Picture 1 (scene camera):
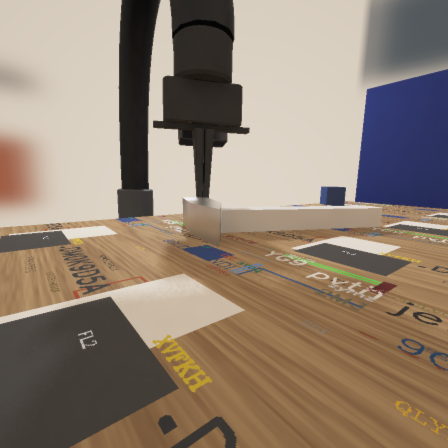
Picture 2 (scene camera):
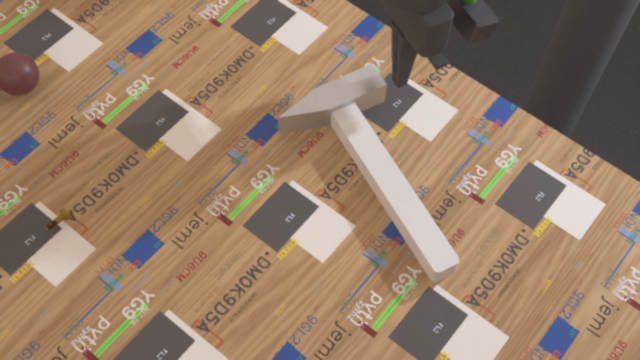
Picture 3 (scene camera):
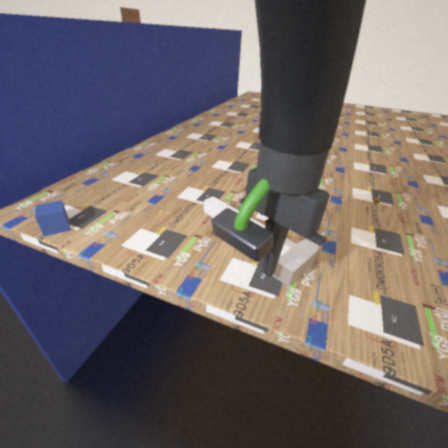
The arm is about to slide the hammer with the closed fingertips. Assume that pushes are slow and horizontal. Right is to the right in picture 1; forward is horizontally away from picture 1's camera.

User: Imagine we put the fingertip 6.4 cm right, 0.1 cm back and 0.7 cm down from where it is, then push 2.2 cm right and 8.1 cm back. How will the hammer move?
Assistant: It slides, and turns clockwise by about 40° (seen from above).
